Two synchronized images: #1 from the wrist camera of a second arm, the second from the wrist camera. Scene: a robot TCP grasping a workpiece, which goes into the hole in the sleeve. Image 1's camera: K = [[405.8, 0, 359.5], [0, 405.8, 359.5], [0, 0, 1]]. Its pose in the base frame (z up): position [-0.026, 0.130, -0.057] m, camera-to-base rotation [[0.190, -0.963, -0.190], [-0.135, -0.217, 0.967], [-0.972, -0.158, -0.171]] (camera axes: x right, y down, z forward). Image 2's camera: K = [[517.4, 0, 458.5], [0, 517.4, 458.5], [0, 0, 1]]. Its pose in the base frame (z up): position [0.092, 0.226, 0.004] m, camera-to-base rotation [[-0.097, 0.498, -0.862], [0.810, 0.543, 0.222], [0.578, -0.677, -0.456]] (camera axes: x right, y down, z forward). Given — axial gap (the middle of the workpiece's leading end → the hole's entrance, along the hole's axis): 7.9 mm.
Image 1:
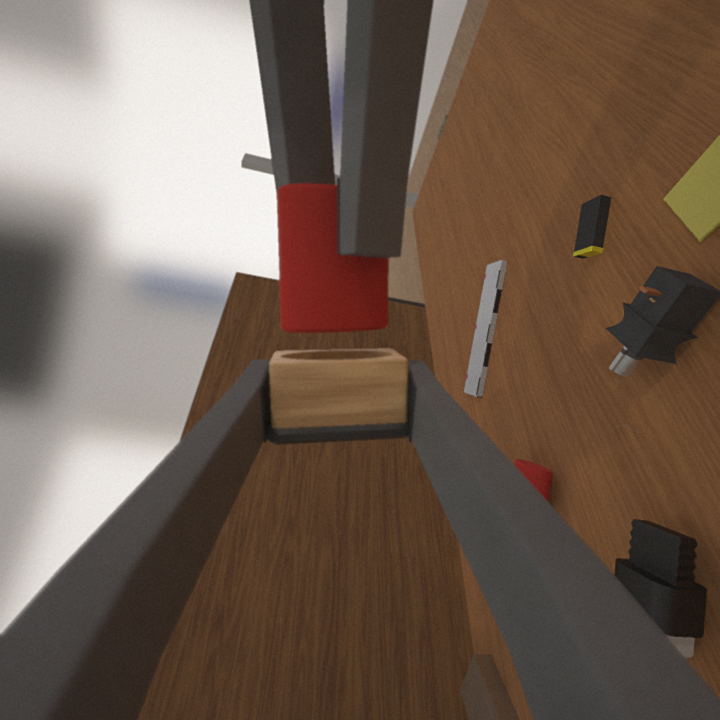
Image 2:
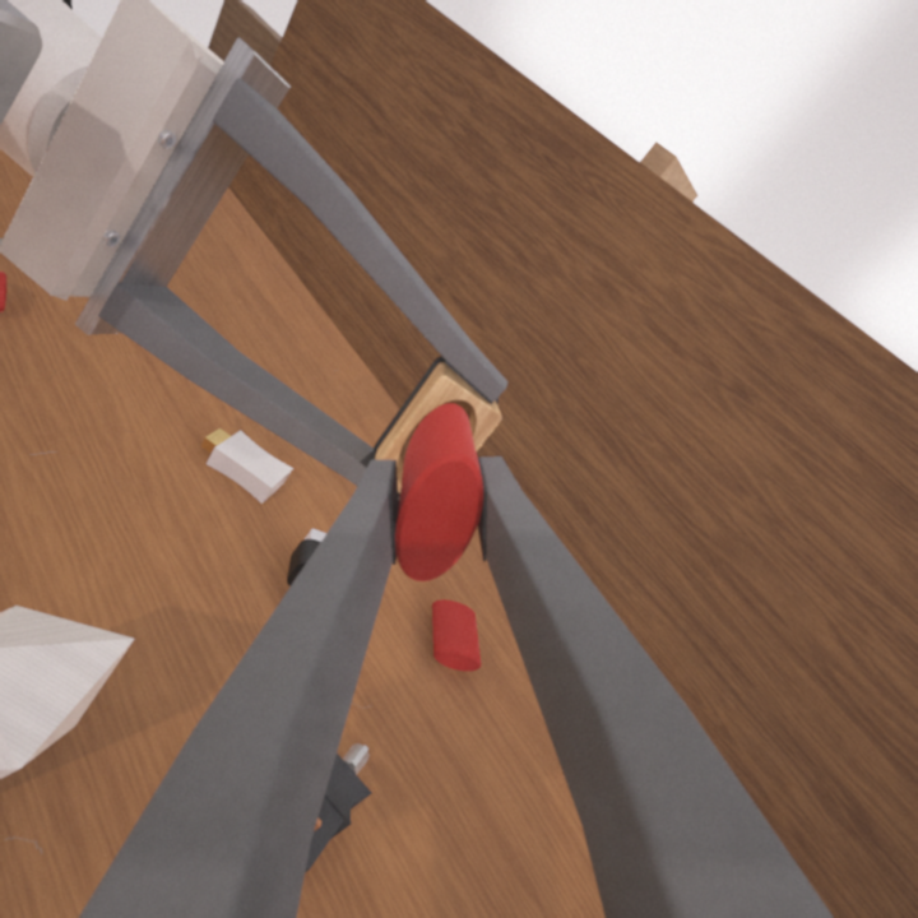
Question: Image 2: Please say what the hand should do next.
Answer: Roll the workpiece 17° clockwise, as seen from its back end. Then push it straight in.
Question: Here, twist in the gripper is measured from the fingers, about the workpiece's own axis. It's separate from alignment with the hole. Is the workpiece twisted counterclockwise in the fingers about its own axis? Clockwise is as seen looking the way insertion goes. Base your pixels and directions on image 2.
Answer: no
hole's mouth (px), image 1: [337, 354]
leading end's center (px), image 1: [336, 329]
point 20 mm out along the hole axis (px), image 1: [336, 290]
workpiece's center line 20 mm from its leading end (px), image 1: [336, 263]
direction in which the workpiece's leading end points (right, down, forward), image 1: [0.00, 0.99, 0.17]
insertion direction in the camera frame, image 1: [0.00, 0.99, 0.17]
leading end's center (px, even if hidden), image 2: [436, 456]
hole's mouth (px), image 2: [435, 446]
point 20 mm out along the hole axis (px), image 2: [436, 472]
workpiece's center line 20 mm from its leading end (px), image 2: [437, 484]
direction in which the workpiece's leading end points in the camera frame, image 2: [-0.05, -0.39, 0.92]
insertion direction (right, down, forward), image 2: [-0.05, -0.39, 0.92]
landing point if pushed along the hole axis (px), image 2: [436, 446]
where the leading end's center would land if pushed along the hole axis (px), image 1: [337, 354]
